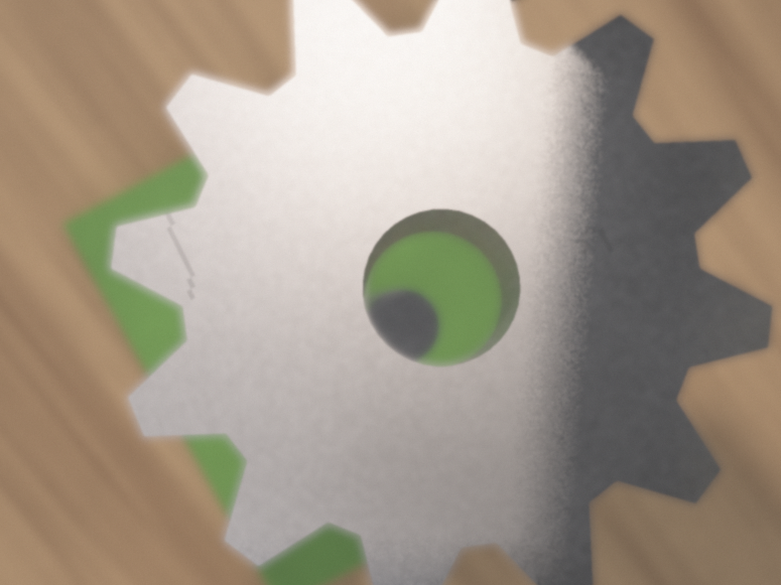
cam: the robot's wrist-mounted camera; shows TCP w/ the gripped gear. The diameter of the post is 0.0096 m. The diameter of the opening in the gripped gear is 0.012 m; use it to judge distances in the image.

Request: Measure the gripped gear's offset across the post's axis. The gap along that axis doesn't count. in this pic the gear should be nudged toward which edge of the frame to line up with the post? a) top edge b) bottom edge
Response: b
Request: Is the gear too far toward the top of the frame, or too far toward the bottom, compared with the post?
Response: Too far toward the top
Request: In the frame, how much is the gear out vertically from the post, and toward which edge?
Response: 3 mm, toward the top edge
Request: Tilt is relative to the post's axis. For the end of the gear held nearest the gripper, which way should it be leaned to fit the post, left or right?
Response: right
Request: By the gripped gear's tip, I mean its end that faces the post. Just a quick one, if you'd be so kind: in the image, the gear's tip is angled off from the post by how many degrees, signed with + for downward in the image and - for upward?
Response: +6°
